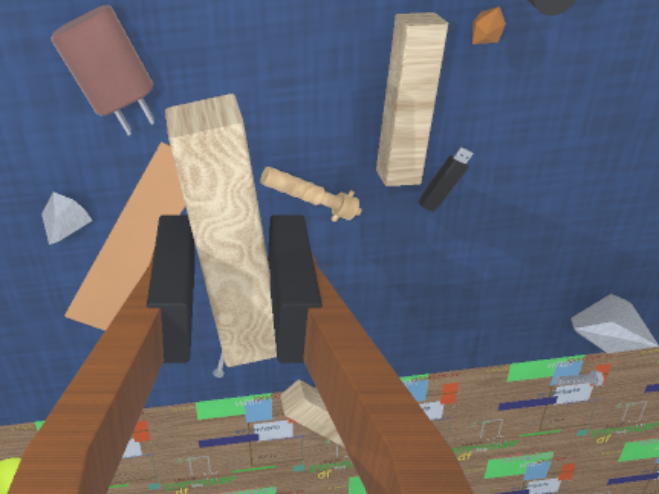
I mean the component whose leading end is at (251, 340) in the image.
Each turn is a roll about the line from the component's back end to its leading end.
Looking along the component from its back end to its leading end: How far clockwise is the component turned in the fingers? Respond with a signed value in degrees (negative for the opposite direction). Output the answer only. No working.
-6.3

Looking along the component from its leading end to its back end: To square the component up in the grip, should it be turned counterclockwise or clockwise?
Counterclockwise
